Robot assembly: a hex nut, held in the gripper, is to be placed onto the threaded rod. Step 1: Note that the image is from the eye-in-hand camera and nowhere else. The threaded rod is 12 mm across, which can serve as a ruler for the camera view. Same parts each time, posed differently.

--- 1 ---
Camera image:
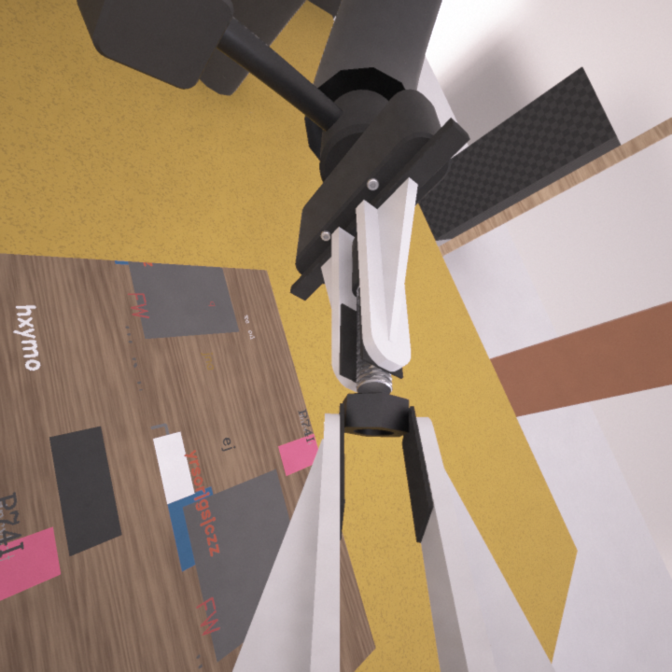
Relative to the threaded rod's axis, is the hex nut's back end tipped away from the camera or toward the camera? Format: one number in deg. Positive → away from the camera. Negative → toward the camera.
+17
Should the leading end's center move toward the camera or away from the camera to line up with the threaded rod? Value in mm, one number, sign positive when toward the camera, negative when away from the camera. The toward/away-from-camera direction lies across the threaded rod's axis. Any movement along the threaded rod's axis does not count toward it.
-0.1
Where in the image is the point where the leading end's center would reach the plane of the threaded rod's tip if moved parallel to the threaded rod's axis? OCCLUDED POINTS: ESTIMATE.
(374, 390)

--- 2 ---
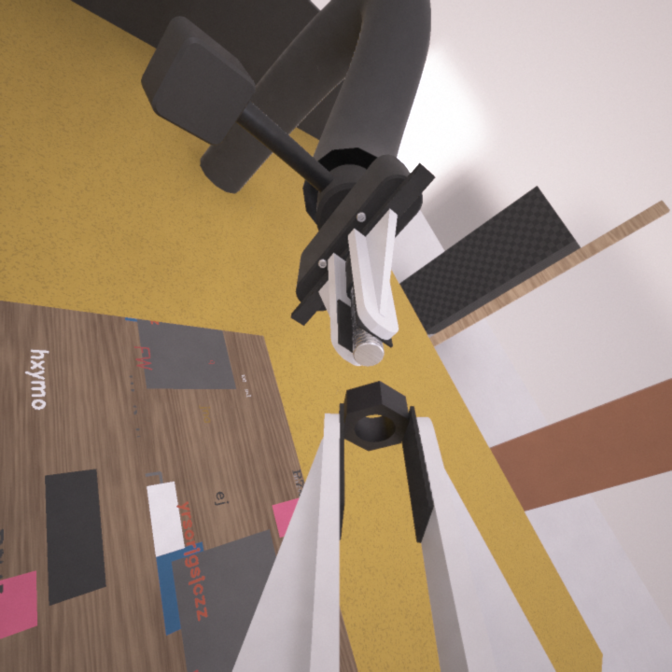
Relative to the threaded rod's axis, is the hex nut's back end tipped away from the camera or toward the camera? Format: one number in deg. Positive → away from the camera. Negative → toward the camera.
0
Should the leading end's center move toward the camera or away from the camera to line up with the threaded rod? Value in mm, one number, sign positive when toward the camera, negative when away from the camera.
0.0
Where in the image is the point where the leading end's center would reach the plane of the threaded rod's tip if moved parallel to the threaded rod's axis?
(368, 355)

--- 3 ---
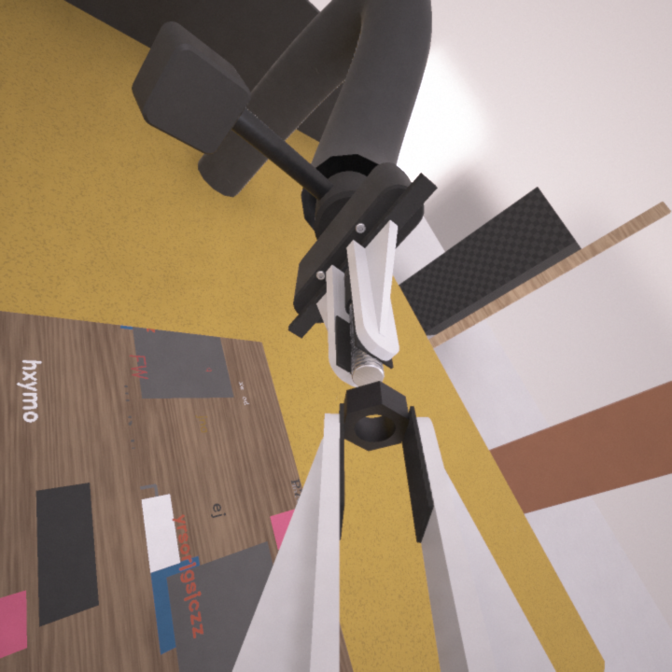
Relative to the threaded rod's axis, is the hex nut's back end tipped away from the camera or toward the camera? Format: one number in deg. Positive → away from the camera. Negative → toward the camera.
0
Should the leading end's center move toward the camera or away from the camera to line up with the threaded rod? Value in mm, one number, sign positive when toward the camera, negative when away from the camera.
-1.9
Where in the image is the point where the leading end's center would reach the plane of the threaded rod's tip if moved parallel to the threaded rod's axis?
(370, 373)

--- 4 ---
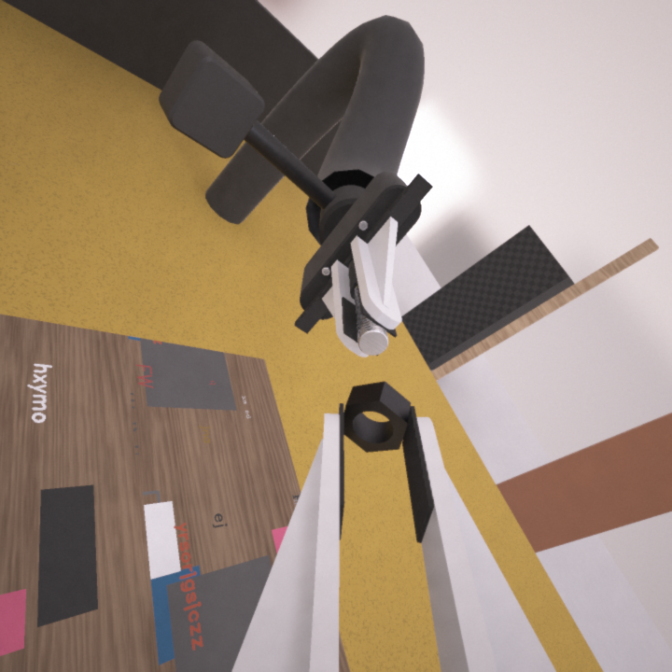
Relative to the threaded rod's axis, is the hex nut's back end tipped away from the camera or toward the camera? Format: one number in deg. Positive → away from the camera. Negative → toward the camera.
-4
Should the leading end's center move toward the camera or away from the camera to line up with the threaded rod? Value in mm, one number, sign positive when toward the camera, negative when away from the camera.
+5.0
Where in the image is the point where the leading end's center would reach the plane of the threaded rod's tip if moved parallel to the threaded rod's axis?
(371, 354)

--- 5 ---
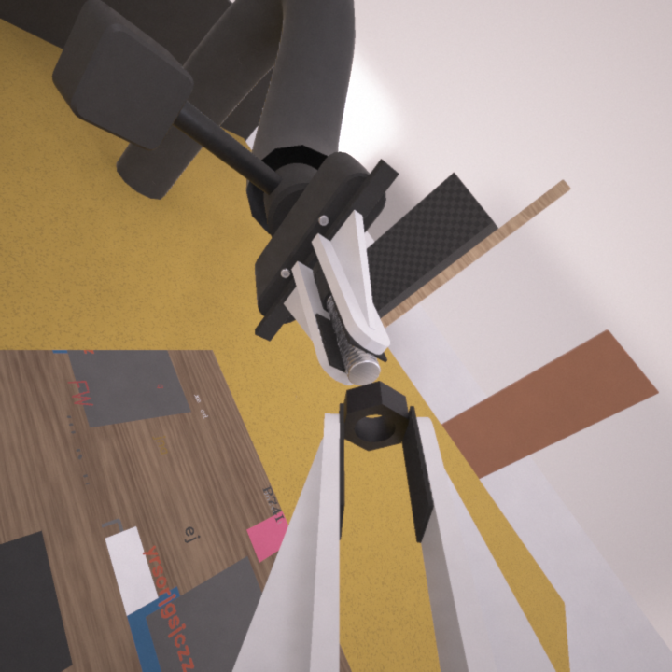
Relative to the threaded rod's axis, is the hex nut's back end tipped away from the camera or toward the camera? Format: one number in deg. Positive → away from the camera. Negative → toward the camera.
-4
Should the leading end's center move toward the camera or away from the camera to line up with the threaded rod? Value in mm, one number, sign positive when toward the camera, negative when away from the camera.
+2.9
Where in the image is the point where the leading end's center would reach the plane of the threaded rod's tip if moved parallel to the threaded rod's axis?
(364, 380)

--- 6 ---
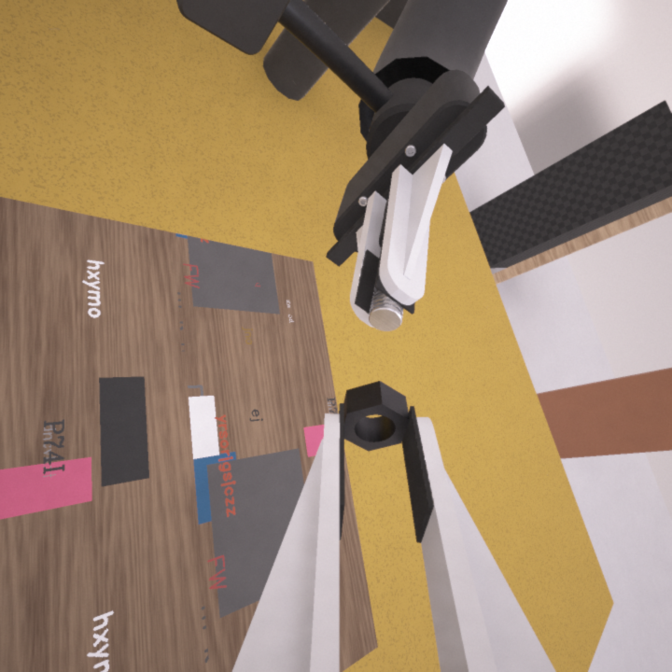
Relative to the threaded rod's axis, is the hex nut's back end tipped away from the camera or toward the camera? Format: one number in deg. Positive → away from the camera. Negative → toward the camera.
-12
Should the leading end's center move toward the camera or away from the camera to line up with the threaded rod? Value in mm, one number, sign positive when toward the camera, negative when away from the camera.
+12.6
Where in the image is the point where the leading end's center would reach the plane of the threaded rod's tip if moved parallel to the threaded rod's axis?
(382, 344)

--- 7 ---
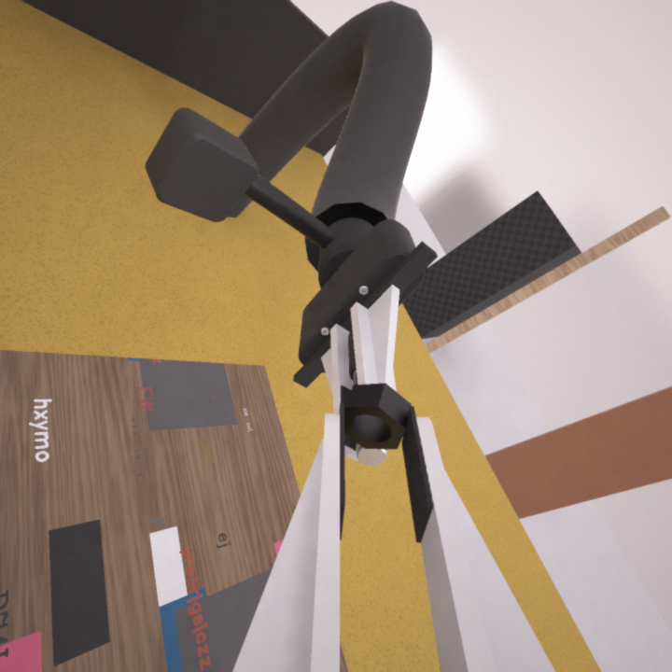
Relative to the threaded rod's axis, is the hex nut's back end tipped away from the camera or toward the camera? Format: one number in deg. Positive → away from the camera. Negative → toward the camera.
0
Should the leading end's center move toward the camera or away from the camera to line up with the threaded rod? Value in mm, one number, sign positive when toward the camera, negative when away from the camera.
-32.0
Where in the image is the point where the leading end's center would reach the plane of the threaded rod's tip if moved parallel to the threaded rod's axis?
(378, 397)

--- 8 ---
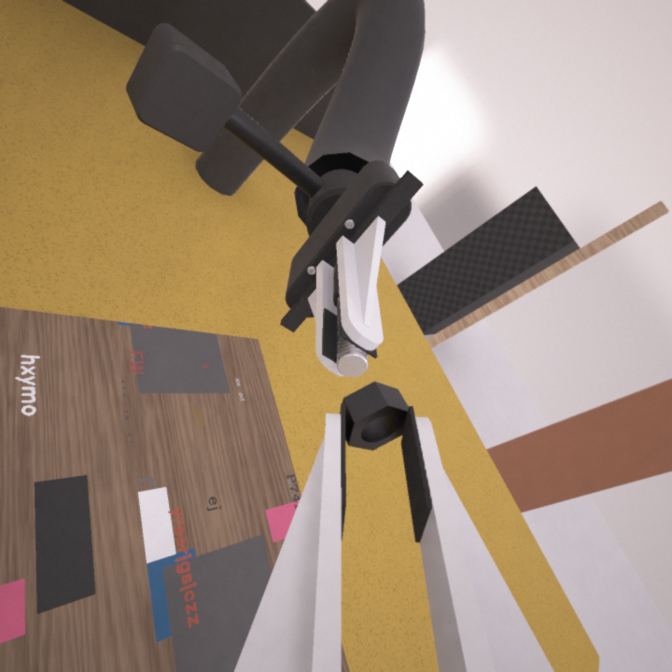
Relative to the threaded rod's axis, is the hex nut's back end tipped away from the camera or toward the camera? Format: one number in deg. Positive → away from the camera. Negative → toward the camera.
+6
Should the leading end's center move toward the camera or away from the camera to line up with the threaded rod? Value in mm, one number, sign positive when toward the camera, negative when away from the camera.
-2.7
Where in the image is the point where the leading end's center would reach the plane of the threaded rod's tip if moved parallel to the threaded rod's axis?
(364, 360)
